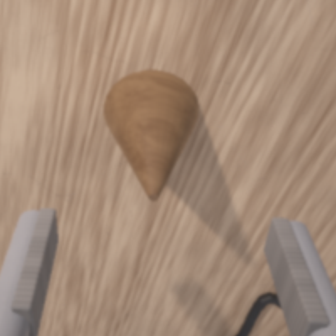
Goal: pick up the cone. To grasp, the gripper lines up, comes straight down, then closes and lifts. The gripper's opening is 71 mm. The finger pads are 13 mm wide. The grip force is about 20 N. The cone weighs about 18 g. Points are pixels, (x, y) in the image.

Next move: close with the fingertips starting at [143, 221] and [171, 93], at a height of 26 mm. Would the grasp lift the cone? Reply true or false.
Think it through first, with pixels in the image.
Way in: clear.
The fingers overlap it by 27 mm from their tips.
Width at the pads: 23 mm
Once gripped, the pads press on it about 20° from head-on.
Weight: about 18 g
Center of mass: [151, 130], 3 mm horizontally from the middle of where it's gripped
The pads can hold that.
Answer: true
